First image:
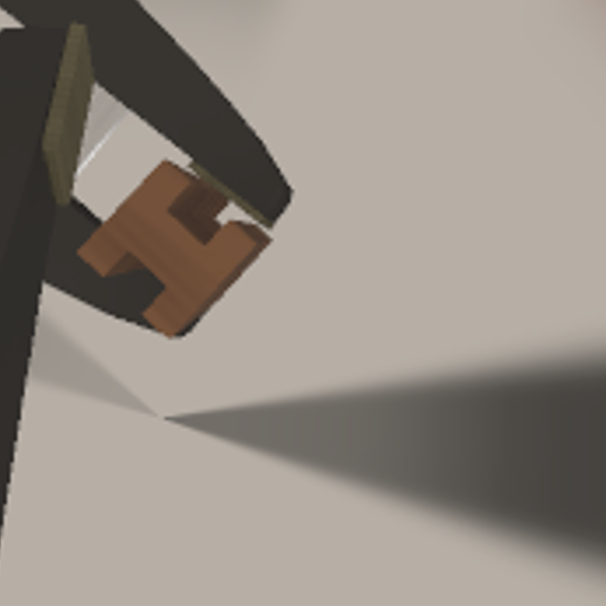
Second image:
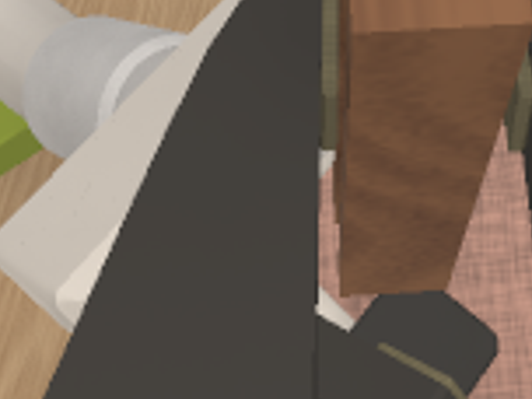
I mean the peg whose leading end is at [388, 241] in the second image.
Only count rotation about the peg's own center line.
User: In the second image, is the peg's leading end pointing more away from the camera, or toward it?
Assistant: away

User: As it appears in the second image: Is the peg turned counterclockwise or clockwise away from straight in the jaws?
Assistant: counterclockwise

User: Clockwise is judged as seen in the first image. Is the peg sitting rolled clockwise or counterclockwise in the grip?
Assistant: clockwise

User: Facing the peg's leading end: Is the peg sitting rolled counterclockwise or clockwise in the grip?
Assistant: clockwise

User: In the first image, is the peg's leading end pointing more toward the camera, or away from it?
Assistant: toward
